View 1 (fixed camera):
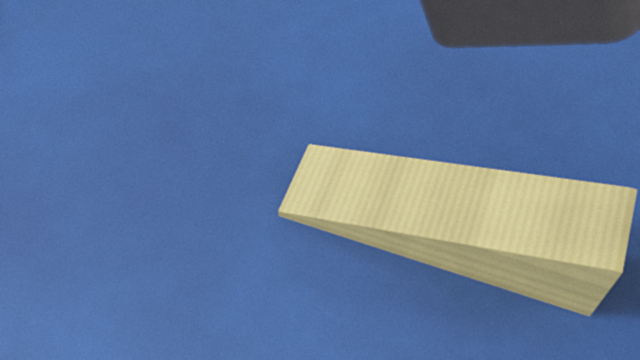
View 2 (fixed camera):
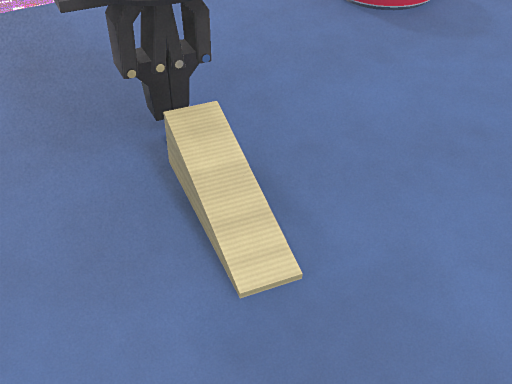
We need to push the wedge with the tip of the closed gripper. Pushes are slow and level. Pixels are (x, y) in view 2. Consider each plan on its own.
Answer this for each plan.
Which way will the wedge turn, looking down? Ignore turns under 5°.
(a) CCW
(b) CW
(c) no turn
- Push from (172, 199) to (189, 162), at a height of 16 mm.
b
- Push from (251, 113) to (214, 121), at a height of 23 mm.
a
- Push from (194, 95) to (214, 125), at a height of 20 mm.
c
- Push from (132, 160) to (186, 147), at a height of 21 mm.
b
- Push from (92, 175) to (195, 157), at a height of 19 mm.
b
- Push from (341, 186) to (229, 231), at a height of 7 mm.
b
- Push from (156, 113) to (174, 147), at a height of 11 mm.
c
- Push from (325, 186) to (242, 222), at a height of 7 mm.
b
